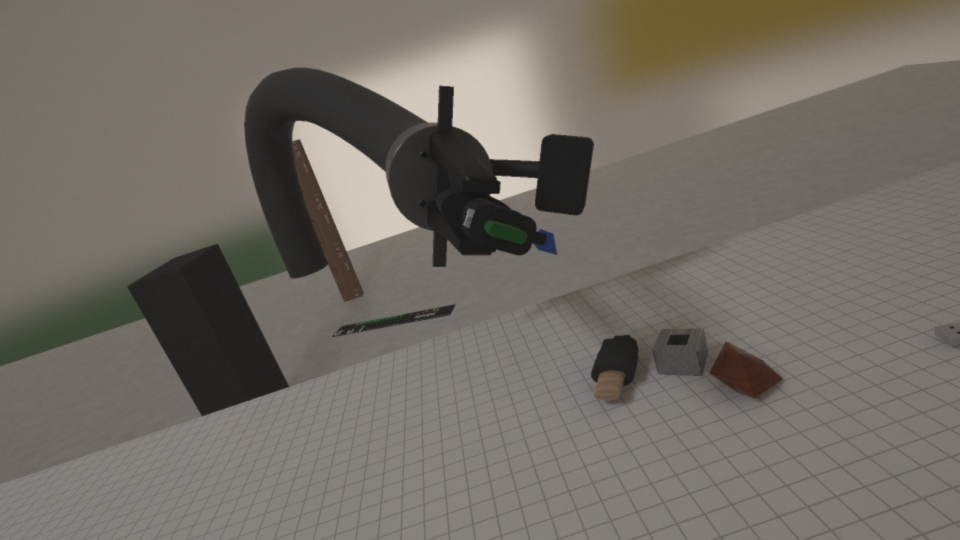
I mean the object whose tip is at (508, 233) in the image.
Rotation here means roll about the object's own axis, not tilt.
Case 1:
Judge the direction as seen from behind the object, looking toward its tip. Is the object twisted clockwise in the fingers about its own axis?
no

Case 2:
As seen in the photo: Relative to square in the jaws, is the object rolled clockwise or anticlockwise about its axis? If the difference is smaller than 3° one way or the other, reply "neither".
clockwise

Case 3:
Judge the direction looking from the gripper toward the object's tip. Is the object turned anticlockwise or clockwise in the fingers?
anticlockwise
